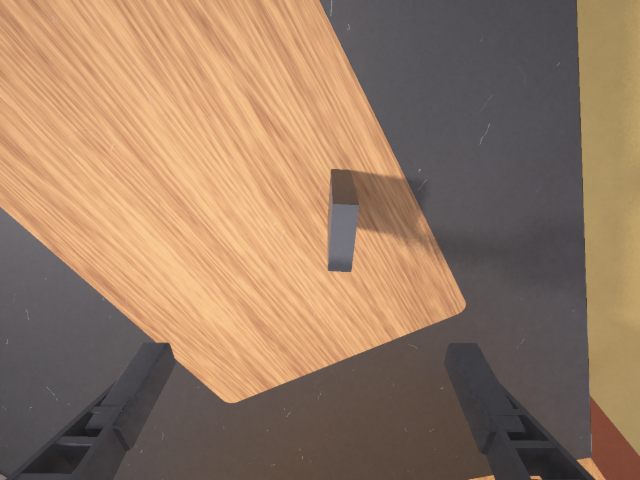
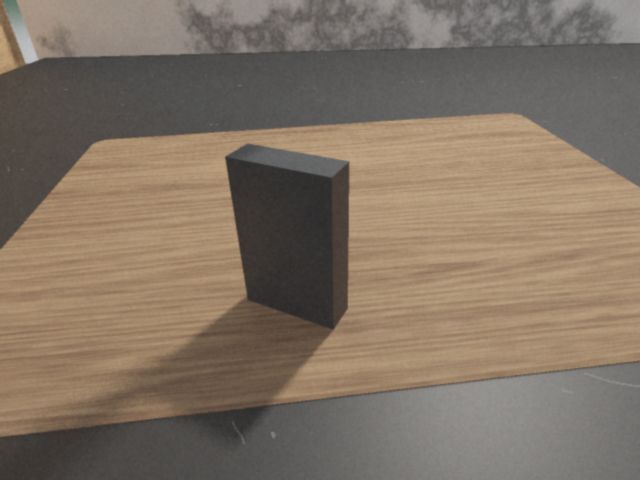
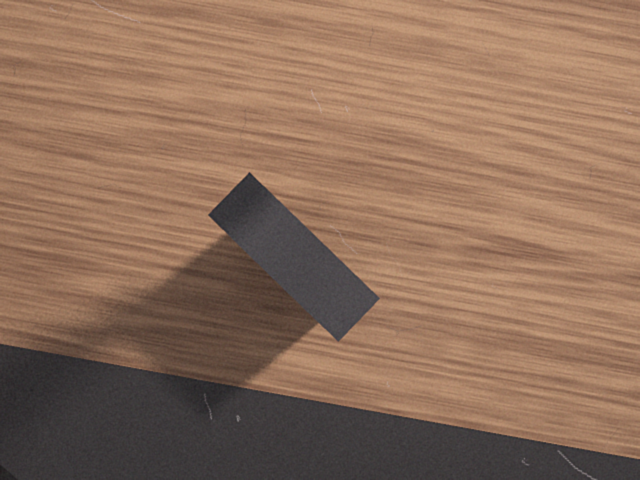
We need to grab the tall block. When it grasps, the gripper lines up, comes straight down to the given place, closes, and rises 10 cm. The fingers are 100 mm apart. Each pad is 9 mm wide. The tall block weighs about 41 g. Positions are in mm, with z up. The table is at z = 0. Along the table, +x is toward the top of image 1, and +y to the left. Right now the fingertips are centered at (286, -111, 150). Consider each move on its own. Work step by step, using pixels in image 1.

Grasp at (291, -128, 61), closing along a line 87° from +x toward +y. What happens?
Open fingertips: (260, 228) and (424, 236)
Their height above the table: 61 mm
Way in: clear.
The fingers overlap it by 9 mm from their tips.
Width at the pads: 14 mm
Once gripped, the pads press on it head-on.
Weight: about 41 g
Center of mass: (340, 215), 0 mm horizontally from the middle of where it's gripped
The pads can hold that.
Answer: It's held firmly, and lifts cleanly.

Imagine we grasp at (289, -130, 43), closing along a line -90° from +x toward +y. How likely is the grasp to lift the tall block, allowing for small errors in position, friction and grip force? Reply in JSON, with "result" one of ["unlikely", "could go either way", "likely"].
Open fingertips: (268, 222) and (419, 223)
Their height above the table: 43 mm
Way in: clear.
The fingers overlap it by 28 mm from their tips.
Width at the pads: 14 mm
Once gripped, the pads press on it head-on.
Weight: about 41 g
Center of mass: (340, 215), 2 mm horizontally from the middle of where it's gripped
The pads can hold that.
Answer: {"result": "likely"}

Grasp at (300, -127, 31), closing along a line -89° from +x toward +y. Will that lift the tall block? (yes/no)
Open fingertips: (266, 201) and (413, 200)
Their height above the table: 31 mm
Way in: clear.
The fingers overlap it by 40 mm from their tips.
Width at the pads: 14 mm
Once gripped, the pads press on it head-on.
Weight: about 41 g
Center of mass: (340, 215), 9 mm horizontally from the middle of where it's gripped
The pads can hold that.
Answer: yes

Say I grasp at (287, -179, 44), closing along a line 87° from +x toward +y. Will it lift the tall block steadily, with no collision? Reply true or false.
Open fingertips: (342, 222) and (494, 229)
Their height above the table: 44 mm
Way in: a finger hits the tall block at (330, 232).
Answer: false
